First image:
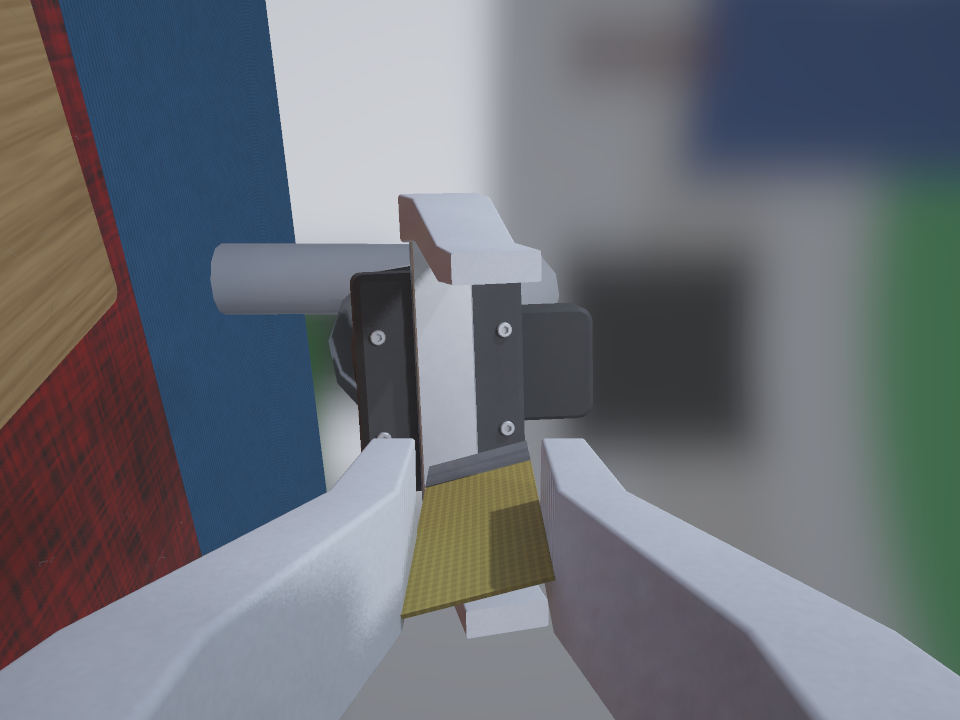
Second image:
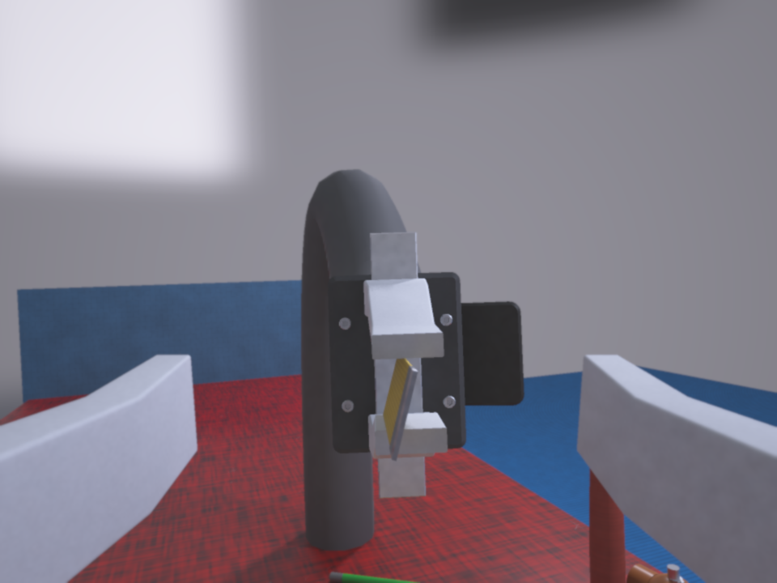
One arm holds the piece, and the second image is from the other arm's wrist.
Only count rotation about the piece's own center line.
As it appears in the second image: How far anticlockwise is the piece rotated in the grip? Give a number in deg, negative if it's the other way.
-16

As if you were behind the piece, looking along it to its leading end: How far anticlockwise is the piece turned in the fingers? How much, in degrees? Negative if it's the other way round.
16

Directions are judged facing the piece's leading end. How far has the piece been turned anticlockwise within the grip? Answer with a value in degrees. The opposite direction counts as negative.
-16

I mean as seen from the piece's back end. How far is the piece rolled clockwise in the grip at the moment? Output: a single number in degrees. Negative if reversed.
-16
